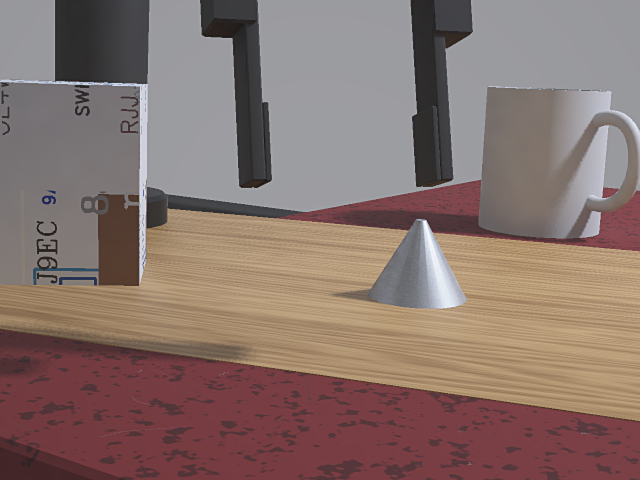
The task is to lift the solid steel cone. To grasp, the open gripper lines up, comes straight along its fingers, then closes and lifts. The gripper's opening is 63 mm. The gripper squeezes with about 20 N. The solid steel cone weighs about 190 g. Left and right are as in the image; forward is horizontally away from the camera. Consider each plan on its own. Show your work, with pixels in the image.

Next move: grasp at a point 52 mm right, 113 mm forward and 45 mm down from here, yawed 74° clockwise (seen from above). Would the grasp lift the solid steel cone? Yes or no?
Open fingertips: (402, 242) and (490, 265)
Their height above the table: 20 mm
Way in: clear.
The fingers overlap it by 4 mm from their tips.
They meet a corner or a slope.
That's too steep for friction to hold.
Answer: No

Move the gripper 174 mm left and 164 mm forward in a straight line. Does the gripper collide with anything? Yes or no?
Path of the gripper's tip: (347, 184) to (12, 136)
Height above the table: 66 mm to 66 mm
After 140 mm, a finger hits the box at (42, 83).
Answer: Yes

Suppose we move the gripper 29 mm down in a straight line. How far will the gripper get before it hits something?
Path of the gripper's tip: (347, 184) to (344, 262)
Height above the table: 66 mm to 36 mm
Nothing is in the way.
Answer: All the way
